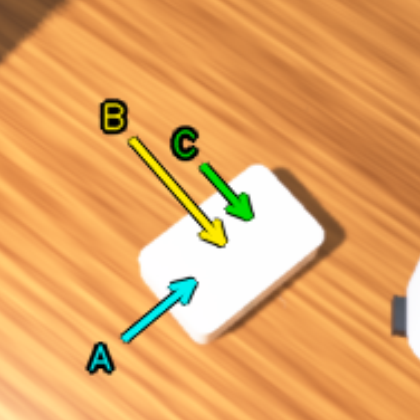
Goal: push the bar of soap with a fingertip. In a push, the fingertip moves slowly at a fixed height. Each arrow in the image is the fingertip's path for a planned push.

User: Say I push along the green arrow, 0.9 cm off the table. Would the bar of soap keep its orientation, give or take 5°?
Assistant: No
